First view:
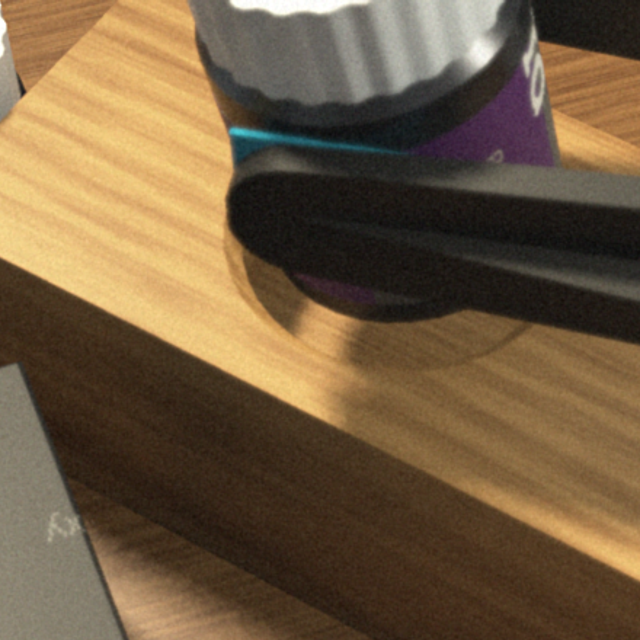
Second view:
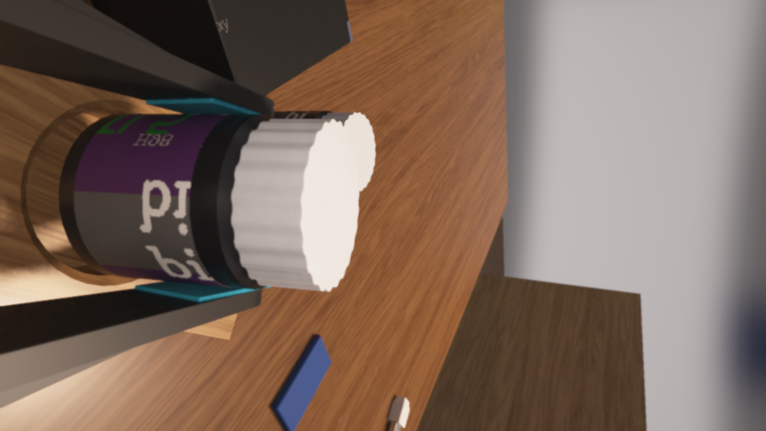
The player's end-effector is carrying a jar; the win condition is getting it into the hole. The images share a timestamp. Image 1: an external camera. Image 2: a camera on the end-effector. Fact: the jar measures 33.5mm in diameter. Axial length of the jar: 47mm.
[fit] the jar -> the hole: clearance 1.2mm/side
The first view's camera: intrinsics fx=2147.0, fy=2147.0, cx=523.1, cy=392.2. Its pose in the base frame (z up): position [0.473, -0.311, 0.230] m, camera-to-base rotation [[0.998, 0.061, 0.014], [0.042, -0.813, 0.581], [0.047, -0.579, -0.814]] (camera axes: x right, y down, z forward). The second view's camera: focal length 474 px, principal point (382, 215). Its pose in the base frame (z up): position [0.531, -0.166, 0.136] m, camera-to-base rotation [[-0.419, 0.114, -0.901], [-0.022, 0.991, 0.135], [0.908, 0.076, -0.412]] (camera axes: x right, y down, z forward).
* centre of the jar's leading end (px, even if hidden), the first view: (419, 215)
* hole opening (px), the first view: (399, 230)
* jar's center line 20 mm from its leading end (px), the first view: (384, 91)
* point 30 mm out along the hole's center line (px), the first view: (399, 41)
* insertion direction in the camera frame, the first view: [-0.05, 0.58, 0.81]
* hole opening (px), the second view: (122, 194)
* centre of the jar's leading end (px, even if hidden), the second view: (122, 195)
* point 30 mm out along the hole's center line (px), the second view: (229, 203)
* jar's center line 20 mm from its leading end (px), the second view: (206, 199)
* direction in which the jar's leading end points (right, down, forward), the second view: [-0.97, -0.05, 0.23]
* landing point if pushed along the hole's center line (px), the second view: (112, 194)
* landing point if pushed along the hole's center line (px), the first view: (419, 232)

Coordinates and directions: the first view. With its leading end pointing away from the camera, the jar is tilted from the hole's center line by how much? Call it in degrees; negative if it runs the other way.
-1

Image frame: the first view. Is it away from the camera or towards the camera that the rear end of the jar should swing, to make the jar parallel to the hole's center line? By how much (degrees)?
1 deg towards

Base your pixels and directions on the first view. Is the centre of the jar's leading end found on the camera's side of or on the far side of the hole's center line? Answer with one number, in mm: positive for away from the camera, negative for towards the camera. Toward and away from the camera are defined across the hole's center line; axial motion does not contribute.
0

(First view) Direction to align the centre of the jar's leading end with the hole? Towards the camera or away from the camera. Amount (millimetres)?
0 mm

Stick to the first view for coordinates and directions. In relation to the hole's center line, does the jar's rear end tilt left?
yes

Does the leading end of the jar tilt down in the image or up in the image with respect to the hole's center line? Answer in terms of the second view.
down

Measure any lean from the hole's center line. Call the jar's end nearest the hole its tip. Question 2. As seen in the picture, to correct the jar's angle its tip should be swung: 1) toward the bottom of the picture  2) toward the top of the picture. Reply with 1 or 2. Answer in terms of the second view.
2

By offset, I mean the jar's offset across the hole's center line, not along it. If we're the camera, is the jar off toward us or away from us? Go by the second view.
toward us
